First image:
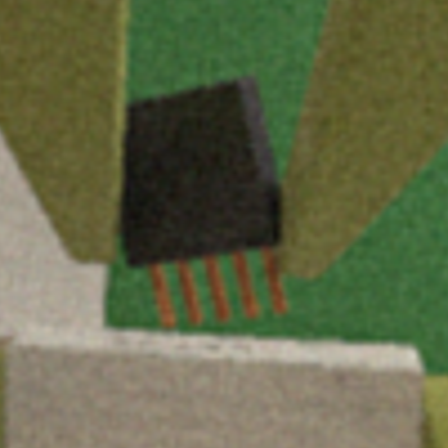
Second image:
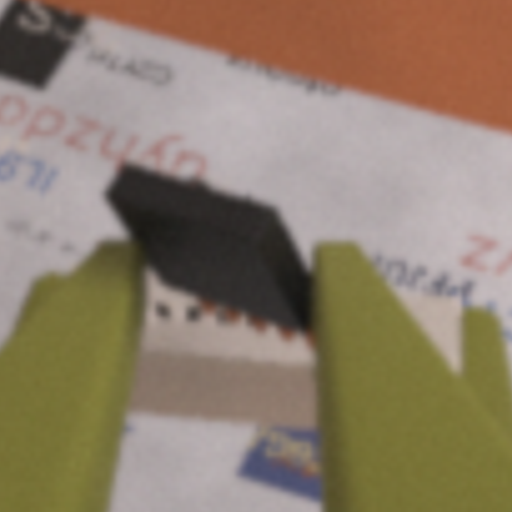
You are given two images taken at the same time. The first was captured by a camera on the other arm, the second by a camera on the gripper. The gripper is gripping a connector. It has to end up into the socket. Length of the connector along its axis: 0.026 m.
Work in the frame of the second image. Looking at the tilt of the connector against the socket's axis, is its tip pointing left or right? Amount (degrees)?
right, 15°
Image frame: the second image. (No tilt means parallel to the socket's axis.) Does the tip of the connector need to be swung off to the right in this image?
No.
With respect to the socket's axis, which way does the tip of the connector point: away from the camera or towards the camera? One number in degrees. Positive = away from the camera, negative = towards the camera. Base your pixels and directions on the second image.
-3
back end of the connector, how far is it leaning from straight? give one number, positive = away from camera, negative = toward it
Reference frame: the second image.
+3°
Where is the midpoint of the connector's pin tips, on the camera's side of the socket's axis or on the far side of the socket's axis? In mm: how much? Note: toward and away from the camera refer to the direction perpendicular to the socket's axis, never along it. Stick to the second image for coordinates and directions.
camera's side, 4.2 mm
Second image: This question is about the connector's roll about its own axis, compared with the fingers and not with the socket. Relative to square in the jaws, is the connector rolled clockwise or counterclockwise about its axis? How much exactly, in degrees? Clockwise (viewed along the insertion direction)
clockwise, 29°
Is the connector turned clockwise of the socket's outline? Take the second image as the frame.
Yes.
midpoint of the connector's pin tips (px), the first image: [224, 320]
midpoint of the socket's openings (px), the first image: [179, 344]
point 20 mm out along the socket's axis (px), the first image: [187, 169]
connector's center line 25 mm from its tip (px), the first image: [173, 98]
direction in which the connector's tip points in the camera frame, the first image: [0.22, 0.98, 0.03]
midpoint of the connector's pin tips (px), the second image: [262, 329]
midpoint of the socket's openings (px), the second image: [223, 316]
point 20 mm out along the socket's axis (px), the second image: [214, 222]
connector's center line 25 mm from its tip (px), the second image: [188, 203]
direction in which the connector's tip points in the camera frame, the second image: [0.26, 0.68, 0.68]
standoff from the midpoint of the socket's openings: 3.9 mm
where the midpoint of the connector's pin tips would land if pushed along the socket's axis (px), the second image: [263, 345]
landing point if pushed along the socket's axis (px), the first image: [222, 354]
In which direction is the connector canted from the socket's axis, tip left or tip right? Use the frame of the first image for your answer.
right
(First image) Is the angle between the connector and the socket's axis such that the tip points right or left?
right
